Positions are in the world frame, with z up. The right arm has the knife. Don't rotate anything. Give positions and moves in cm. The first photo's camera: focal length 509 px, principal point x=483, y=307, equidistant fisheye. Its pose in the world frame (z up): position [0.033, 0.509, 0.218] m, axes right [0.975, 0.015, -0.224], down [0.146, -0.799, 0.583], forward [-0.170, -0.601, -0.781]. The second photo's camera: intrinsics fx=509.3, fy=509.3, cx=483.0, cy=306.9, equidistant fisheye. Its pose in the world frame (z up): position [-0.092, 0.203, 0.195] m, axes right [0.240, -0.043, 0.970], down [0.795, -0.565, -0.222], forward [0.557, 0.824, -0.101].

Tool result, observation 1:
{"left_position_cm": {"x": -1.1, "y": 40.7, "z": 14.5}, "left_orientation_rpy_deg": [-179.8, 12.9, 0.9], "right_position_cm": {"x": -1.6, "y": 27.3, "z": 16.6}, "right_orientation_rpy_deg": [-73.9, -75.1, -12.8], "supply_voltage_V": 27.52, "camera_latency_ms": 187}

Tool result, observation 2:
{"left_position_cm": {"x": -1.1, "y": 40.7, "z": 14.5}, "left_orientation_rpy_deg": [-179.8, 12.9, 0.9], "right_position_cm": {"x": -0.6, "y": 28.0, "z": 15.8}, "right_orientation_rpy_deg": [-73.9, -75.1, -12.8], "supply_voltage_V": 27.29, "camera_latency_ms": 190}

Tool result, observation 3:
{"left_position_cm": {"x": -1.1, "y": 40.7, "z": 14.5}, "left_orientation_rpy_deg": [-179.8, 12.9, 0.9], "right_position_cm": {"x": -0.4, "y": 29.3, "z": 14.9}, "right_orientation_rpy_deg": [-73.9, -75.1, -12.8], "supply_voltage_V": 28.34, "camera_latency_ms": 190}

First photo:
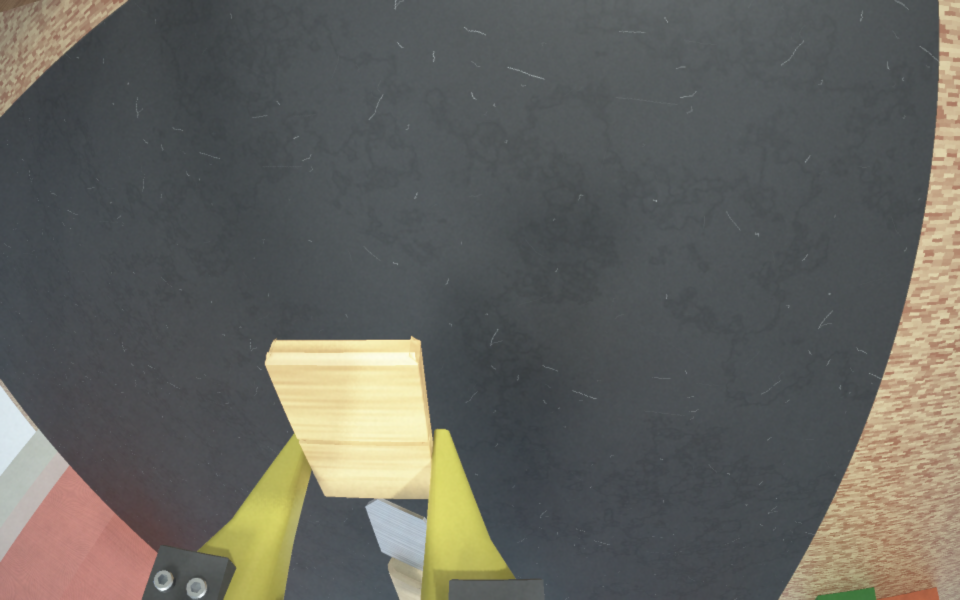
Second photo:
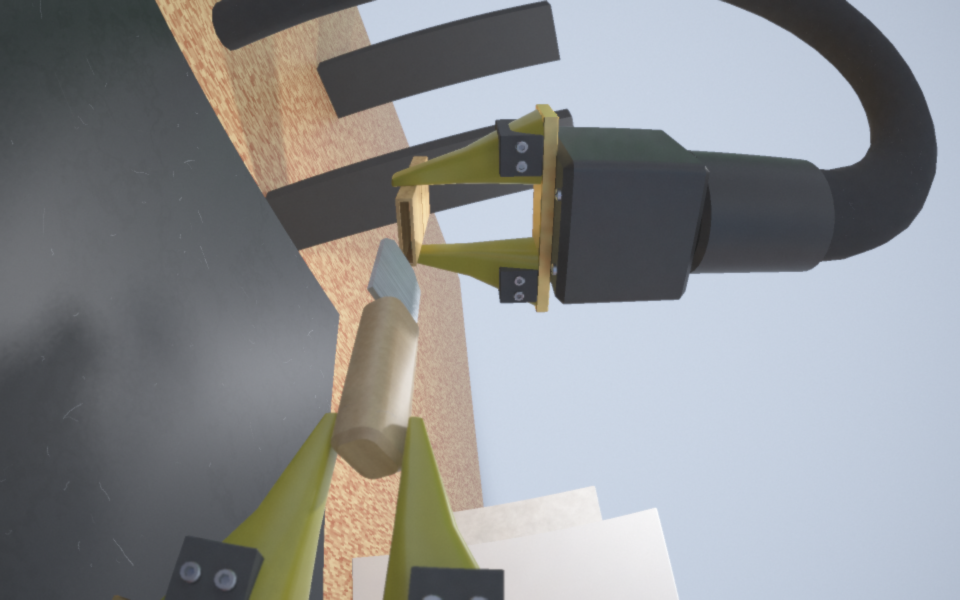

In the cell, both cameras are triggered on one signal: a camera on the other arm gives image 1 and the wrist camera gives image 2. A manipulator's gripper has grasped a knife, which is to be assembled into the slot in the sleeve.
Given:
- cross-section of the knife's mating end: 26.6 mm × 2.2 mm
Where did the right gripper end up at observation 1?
{"x": -1.6, "y": 27.3, "z": 16.6}
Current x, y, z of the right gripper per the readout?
{"x": -0.4, "y": 29.3, "z": 14.9}
